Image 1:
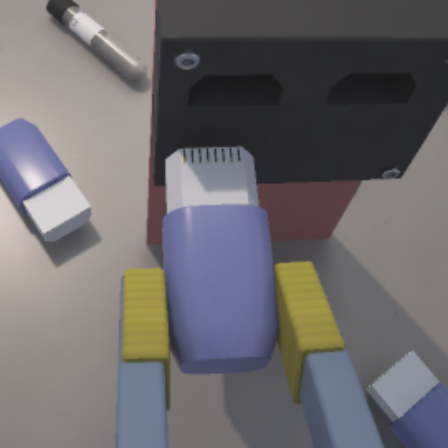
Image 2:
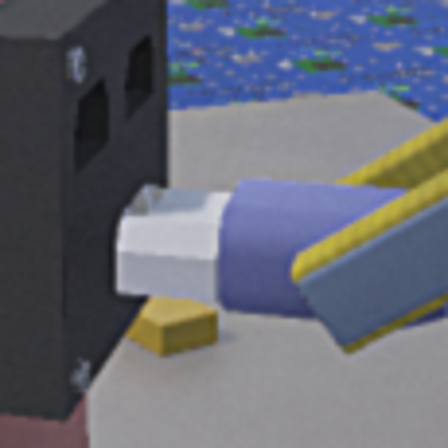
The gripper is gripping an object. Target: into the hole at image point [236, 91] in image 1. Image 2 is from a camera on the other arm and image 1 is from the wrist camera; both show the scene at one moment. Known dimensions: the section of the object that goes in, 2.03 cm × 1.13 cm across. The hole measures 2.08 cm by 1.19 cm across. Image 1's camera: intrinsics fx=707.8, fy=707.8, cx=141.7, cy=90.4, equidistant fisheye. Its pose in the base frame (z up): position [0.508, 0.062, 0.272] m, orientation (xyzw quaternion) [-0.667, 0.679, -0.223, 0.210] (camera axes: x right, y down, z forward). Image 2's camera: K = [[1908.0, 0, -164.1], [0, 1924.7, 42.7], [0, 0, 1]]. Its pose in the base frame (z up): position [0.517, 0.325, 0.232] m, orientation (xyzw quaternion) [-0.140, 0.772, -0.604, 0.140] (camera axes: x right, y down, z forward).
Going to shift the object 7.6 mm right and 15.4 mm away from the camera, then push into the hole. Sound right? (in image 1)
No. That move goes the wrong way. Shift the object 7.6 mm right and 15.4 mm towards the camera. Then push it straight in.
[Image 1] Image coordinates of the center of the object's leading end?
[209, 159]
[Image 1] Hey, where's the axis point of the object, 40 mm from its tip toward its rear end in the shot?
[222, 325]
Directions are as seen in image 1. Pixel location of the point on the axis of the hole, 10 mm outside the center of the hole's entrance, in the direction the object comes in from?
[240, 129]
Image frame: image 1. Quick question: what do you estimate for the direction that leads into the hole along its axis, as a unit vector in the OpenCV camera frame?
[-0.02, -0.81, 0.58]
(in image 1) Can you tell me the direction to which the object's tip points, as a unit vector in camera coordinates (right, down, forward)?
[-0.02, -0.81, 0.58]
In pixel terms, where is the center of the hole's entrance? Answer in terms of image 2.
[92, 123]
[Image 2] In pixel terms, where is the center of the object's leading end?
[132, 234]
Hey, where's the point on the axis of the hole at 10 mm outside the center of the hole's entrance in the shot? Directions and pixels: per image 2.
[153, 127]
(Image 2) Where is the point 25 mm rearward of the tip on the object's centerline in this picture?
[291, 248]
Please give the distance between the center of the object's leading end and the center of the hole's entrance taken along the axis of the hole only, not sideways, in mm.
7.7 mm
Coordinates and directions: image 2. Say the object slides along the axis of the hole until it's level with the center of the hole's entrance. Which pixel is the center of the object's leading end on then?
[85, 230]
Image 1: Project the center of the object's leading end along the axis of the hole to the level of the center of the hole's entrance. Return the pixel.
[206, 131]
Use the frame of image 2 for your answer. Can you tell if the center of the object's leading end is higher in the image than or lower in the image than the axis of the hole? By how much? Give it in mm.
lower, 17.2 mm
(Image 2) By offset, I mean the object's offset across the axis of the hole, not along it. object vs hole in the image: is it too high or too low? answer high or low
low
